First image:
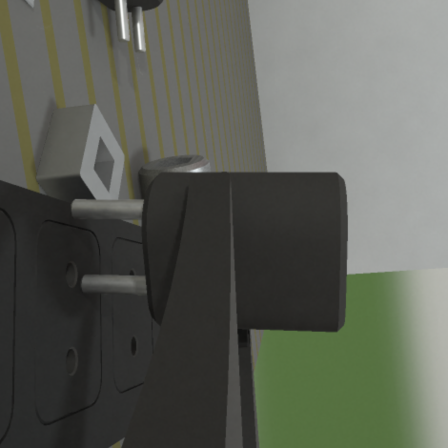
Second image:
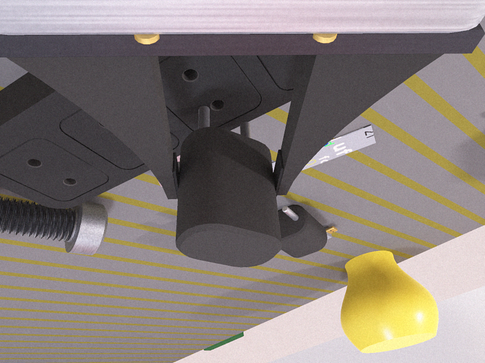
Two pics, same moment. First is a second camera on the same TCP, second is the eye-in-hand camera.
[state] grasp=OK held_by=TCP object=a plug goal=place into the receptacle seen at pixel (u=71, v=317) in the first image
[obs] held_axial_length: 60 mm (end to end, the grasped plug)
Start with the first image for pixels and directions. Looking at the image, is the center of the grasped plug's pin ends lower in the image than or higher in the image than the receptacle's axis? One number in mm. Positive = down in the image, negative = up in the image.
-15.5

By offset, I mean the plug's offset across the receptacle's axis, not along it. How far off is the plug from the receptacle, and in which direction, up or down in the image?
15.5 mm up

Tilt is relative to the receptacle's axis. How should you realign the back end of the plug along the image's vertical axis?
Tilt it up

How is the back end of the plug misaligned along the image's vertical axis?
Tilted down

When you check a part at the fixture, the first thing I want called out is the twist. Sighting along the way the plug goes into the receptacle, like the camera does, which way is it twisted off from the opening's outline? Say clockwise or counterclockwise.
counterclockwise

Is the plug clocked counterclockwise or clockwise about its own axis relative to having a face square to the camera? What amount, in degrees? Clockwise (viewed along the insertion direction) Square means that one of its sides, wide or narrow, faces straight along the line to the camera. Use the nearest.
Counterclockwise, 26°

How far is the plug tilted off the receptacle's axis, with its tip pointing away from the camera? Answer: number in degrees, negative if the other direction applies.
-4

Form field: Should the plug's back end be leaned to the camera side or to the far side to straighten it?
The back end should be leaned 4° to the camera side.

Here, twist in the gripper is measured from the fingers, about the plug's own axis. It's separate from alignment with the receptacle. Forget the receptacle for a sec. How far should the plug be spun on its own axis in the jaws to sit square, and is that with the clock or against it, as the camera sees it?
28 degrees against the clock

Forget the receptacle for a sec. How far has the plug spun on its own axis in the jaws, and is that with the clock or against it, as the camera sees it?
28 degrees with the clock
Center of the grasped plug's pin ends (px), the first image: (78, 247)
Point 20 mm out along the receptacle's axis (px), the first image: (157, 312)
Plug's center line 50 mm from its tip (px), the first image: (296, 251)
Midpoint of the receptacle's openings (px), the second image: (204, 91)
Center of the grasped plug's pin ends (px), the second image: (225, 116)
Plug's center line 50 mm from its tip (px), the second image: (228, 222)
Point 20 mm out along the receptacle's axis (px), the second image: (210, 130)
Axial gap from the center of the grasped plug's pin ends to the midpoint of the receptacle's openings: 1.4 mm
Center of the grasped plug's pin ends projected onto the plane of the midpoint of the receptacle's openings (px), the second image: (224, 114)
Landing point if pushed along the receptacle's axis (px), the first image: (72, 247)

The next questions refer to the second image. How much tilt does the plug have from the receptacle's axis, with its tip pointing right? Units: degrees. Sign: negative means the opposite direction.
6
